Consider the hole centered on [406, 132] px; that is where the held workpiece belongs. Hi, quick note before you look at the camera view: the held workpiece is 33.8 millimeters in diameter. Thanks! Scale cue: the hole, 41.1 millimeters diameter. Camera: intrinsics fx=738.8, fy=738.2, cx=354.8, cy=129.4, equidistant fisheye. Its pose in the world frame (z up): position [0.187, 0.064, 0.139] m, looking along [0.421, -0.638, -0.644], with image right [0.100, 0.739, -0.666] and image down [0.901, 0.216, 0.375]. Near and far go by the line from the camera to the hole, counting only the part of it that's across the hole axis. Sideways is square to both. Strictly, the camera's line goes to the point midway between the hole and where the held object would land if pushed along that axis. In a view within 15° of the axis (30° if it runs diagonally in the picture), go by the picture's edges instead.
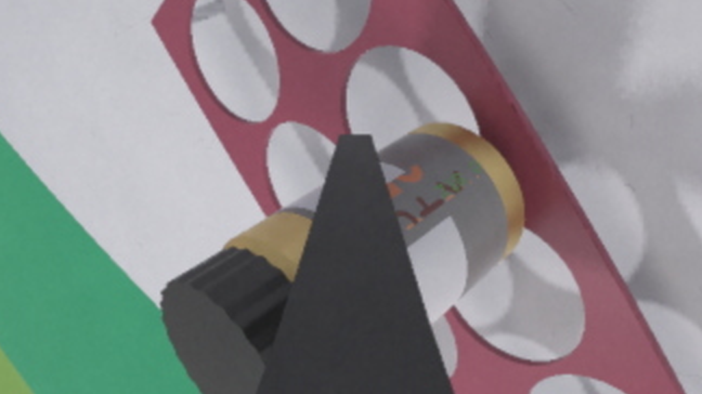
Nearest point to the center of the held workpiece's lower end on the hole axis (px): x=397, y=137
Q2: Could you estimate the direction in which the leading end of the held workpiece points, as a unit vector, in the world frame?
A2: [0.00, 0.01, -1.00]
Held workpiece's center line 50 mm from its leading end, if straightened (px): x=297, y=313
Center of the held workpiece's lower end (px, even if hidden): x=462, y=191
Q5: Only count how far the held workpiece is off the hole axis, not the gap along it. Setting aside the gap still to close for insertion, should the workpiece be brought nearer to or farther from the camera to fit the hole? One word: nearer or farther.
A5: farther
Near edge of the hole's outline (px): x=460, y=90
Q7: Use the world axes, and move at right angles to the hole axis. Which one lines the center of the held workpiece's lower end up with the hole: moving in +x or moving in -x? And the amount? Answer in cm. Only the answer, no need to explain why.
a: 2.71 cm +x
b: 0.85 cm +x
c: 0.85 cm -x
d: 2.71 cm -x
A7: c
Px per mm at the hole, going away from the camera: 3.0
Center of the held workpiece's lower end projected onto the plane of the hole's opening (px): x=471, y=184
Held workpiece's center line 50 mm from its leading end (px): x=295, y=312
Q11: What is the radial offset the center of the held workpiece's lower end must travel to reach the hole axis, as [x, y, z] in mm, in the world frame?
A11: [-8.5, -17.6, 0.0]
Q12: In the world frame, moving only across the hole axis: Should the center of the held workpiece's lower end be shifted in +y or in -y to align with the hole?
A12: -y
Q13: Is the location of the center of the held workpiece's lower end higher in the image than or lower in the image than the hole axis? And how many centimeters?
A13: Lower, 1.79 cm
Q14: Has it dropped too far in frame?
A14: Yes
